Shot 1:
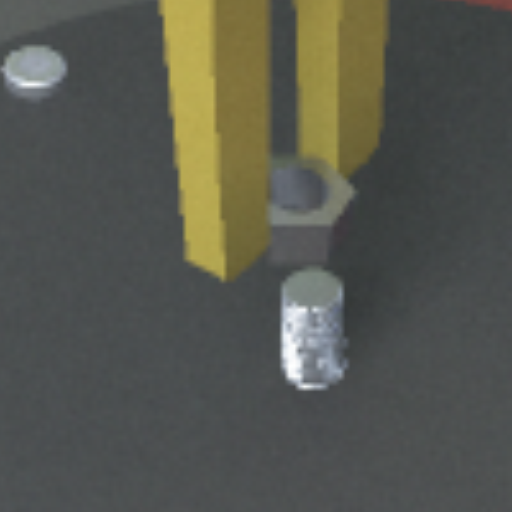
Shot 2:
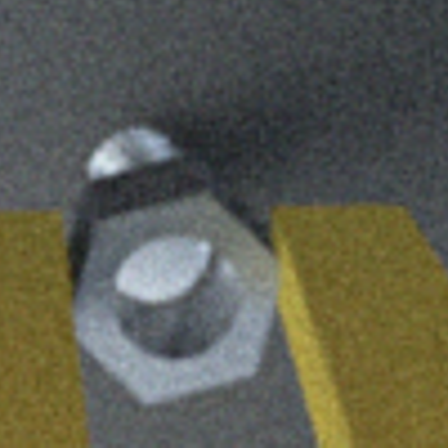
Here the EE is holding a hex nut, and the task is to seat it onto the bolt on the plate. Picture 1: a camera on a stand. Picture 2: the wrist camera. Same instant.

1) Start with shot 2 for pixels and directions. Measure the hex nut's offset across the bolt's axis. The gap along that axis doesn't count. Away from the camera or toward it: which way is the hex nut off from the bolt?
toward
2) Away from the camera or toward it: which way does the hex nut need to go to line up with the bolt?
away
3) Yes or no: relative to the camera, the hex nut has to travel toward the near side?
No
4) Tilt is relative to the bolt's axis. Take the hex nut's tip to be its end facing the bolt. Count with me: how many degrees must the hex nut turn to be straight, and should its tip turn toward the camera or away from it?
6 degrees, away from the camera.
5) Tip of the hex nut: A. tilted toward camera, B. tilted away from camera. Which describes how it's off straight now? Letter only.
A
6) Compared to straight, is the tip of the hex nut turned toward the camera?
Yes
